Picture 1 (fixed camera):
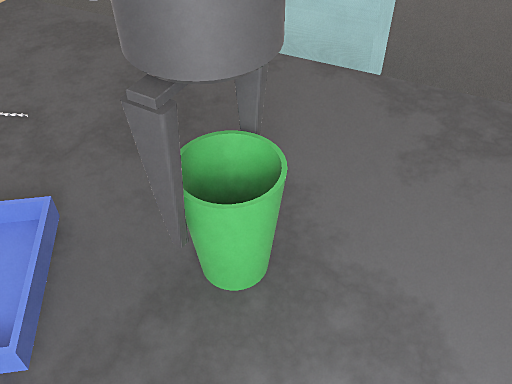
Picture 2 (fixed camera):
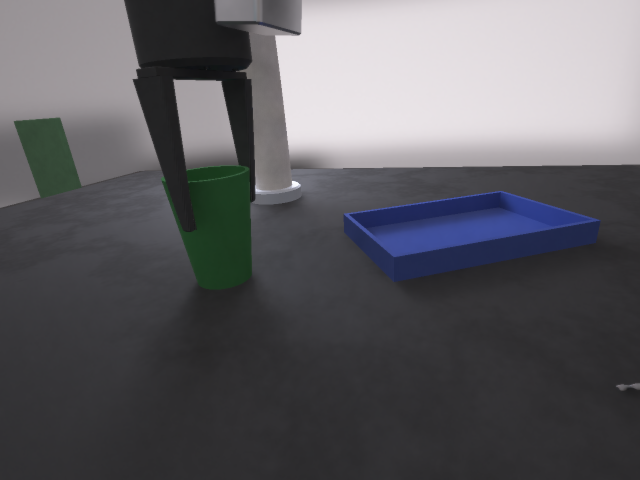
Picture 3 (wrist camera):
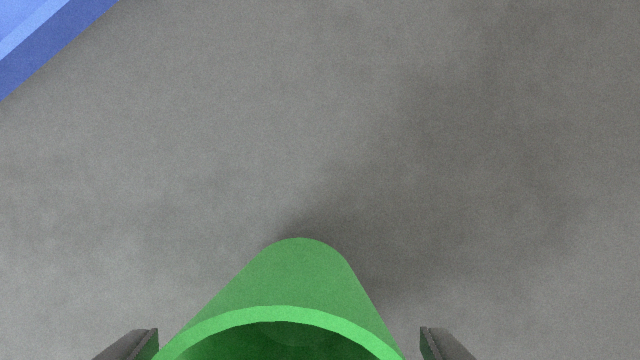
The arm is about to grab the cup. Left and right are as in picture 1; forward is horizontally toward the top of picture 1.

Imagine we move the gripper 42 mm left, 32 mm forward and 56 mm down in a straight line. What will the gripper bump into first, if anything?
Nothing
